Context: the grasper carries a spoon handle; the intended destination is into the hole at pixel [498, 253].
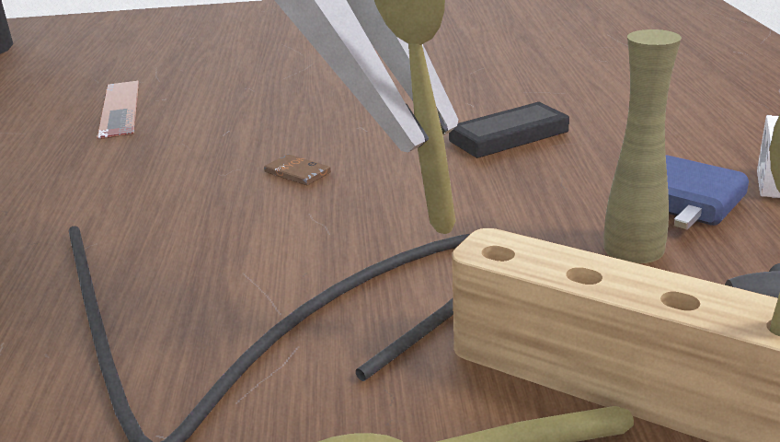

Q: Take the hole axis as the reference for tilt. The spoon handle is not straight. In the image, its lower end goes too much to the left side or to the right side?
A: right

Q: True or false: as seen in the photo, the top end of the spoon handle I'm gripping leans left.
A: True

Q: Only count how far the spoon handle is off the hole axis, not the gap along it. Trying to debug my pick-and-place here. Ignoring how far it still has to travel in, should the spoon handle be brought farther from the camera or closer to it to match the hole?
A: Closer

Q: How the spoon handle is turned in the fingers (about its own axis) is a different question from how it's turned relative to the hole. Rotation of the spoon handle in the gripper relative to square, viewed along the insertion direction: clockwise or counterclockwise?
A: Counterclockwise

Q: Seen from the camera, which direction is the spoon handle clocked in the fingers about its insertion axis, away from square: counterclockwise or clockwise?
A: counterclockwise

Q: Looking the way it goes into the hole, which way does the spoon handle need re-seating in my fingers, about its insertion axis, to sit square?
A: Clockwise

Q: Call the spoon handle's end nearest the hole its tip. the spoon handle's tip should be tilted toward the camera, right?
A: yes

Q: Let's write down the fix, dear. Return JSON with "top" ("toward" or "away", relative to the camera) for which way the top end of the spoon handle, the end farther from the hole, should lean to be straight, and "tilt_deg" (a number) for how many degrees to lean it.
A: {"top": "away", "tilt_deg": 5}

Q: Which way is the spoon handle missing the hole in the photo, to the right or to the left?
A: It's missing it to the left.

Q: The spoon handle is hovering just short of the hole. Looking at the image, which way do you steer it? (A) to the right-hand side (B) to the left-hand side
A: A
